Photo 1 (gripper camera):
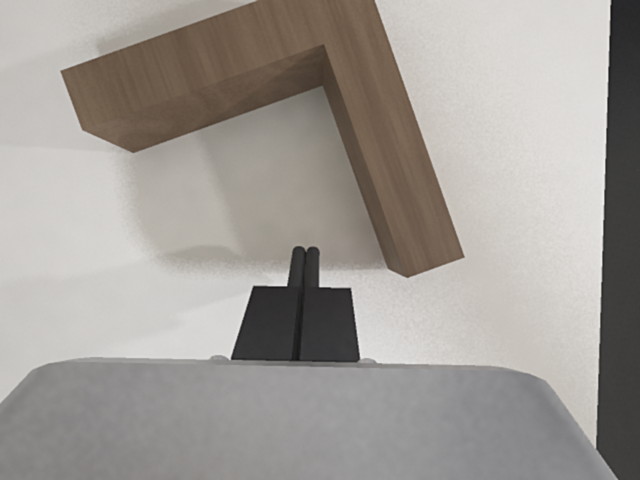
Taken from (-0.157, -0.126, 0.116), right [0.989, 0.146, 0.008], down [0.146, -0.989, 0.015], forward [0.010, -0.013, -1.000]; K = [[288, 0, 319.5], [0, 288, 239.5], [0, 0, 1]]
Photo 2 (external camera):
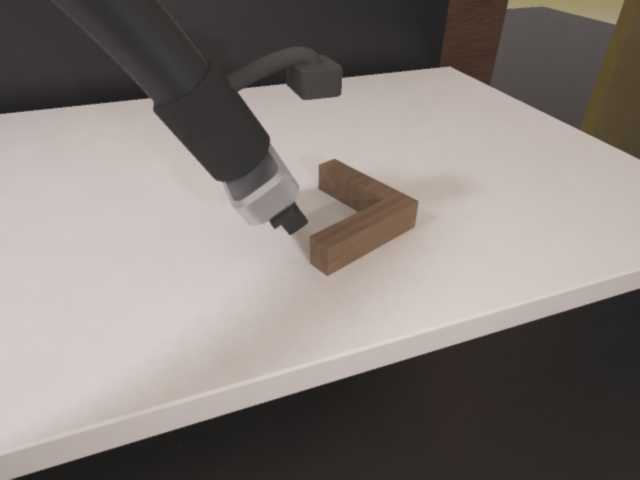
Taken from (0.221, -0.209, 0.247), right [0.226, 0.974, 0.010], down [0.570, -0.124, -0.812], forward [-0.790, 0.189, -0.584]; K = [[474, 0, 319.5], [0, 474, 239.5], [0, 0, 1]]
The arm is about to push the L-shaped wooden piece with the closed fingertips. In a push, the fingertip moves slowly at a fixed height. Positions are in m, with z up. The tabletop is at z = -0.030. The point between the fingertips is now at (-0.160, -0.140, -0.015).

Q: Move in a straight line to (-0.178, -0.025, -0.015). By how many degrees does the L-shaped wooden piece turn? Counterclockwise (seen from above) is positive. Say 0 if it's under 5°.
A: 0
